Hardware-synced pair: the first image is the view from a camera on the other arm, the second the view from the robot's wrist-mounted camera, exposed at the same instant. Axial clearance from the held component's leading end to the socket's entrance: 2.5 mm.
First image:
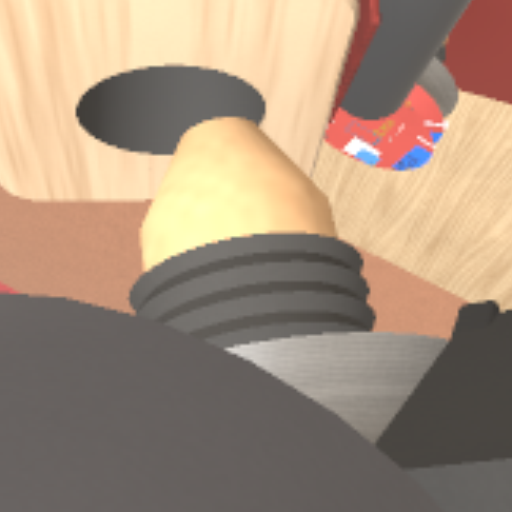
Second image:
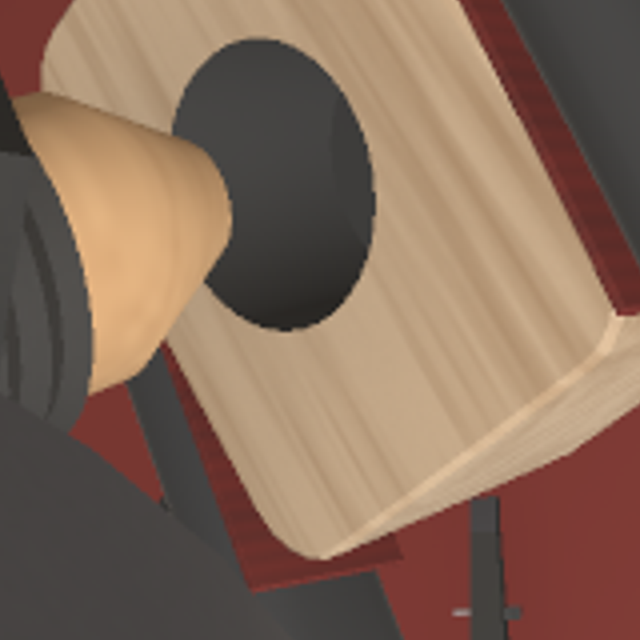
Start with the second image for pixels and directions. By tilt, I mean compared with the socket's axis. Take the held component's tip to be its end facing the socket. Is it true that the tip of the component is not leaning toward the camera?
No
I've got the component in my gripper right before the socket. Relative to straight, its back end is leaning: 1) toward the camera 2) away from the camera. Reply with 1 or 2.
2
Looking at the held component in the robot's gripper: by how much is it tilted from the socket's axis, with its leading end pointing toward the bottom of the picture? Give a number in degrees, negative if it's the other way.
-6
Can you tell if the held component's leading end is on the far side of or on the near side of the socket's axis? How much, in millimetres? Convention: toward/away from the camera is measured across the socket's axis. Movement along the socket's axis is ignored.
far side, 8.3 mm
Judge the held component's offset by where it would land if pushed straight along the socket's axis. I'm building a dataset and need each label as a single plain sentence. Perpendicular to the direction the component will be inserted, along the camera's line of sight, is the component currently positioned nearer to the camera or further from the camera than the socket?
It is positioned further from the camera.
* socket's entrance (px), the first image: (171,113)
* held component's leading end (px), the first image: (220,139)
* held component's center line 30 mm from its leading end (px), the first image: (253,324)
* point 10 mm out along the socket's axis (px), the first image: (172,174)
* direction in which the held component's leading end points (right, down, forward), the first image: [-0.13, -0.89, 0.44]
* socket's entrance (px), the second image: (264,185)
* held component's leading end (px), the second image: (189,200)
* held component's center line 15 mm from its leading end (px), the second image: (64,241)
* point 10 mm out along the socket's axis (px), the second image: (185,200)
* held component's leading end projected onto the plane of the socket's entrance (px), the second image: (208,197)
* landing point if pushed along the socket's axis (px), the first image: (219,124)
